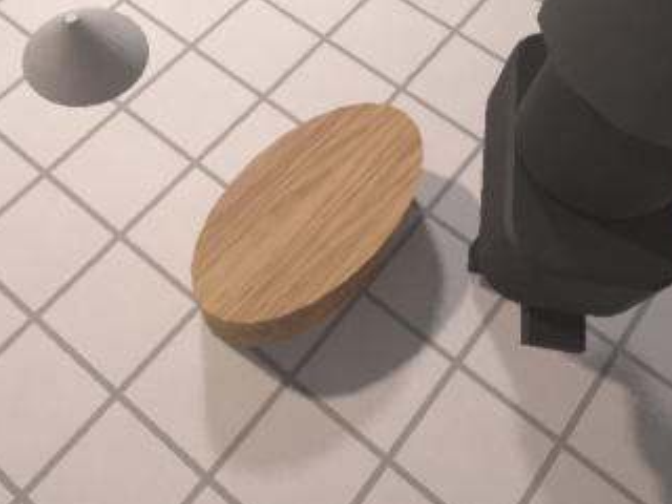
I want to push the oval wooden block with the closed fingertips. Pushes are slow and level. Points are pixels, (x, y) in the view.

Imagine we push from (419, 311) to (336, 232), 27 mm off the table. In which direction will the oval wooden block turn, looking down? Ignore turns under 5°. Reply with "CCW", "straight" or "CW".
straight
